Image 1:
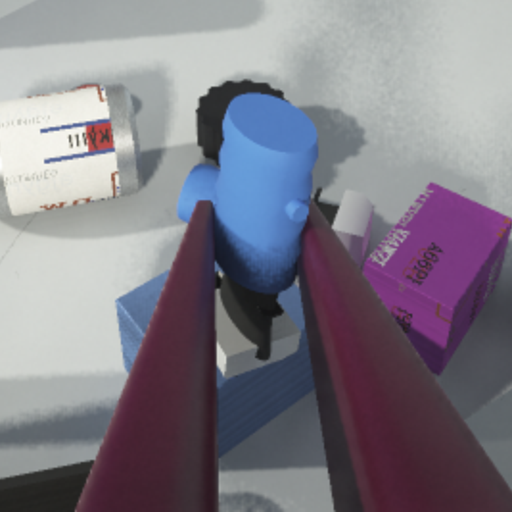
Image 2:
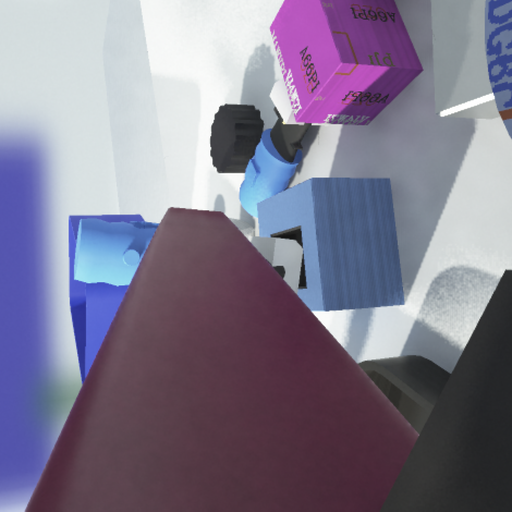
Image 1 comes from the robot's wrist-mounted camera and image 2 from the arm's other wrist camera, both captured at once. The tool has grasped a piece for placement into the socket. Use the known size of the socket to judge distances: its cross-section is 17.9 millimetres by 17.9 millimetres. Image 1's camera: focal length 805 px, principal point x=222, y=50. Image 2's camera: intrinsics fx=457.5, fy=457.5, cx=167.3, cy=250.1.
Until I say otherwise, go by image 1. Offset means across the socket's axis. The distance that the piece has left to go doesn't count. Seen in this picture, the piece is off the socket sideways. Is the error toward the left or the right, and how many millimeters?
Toward the right, 6.6 mm

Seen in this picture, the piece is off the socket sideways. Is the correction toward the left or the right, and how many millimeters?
Toward the left, 6.6 mm

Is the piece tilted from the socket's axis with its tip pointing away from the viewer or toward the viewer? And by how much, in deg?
toward, 6°

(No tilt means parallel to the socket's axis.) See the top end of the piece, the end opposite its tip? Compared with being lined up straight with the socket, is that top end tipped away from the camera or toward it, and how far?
Away from the camera, 6 degrees.

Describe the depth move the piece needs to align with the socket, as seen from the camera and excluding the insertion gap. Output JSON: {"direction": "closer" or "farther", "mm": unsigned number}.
{"direction": "farther", "mm": 17.3}

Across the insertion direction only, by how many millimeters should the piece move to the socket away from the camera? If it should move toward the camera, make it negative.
+17.3 mm

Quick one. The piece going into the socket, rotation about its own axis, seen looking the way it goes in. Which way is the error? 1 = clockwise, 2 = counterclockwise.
1

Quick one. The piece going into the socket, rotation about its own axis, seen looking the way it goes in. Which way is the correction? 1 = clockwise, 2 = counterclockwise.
2

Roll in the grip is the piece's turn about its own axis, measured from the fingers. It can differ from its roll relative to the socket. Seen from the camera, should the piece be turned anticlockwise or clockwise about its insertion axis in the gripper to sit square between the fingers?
Clockwise

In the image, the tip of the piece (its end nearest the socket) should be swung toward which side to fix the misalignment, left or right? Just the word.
right

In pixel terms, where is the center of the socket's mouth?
x=210, y=313

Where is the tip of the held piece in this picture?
x=240, y=345

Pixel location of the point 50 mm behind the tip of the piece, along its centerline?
x=266, y=155

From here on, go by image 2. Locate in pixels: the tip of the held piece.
x=287, y=272

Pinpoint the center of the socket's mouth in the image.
x=287, y=259

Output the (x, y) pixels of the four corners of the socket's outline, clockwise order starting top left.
x=271, y=236, x=299, y=227, x=305, y=286, x=276, y=288

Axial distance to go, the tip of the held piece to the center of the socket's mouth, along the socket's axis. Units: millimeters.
10.9 mm

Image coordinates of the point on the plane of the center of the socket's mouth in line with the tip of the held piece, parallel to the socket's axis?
x=321, y=270

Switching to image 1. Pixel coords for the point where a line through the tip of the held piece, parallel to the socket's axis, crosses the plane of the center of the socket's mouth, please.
x=240, y=375
